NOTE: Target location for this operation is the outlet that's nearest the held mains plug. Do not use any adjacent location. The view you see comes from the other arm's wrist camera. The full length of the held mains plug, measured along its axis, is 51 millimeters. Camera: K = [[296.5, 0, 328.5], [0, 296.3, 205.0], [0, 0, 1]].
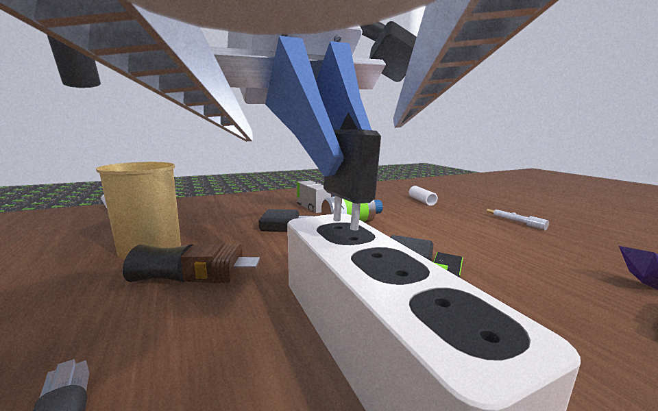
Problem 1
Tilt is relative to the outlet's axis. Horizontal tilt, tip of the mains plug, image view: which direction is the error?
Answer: Left
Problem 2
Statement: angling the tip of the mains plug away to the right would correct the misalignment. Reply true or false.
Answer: true
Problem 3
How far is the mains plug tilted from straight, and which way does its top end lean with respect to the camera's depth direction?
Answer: 3 degrees, top end away from the camera
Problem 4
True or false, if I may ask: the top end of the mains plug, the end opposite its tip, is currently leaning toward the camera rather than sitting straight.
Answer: False
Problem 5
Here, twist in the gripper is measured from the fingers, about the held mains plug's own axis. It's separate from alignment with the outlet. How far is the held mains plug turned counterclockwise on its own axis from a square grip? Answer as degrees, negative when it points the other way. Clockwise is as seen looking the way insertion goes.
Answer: -3
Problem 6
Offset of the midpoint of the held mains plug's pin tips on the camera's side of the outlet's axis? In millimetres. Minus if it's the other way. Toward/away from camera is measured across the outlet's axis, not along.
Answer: 5.6
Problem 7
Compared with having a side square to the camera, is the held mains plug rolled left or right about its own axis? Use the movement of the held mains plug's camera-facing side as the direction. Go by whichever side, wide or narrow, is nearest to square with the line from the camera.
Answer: right
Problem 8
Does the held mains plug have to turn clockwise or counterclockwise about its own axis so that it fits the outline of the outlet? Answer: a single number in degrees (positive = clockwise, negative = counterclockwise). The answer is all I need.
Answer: 2
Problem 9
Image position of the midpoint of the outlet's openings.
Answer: [345, 232]
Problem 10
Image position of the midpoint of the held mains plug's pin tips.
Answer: [345, 225]
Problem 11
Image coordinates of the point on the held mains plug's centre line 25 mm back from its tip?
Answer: [348, 180]
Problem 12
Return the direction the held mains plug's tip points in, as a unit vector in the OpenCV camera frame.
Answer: [-0.06, 0.98, 0.21]
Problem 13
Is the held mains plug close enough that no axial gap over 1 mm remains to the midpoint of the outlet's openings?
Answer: no
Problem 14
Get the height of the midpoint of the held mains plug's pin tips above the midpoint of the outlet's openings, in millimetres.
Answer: 6.5
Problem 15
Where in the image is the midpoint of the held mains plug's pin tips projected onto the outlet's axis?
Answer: [345, 221]
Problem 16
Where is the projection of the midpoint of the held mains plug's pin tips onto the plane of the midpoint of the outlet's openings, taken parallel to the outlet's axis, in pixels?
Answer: [344, 236]
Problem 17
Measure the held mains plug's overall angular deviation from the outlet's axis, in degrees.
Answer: 4
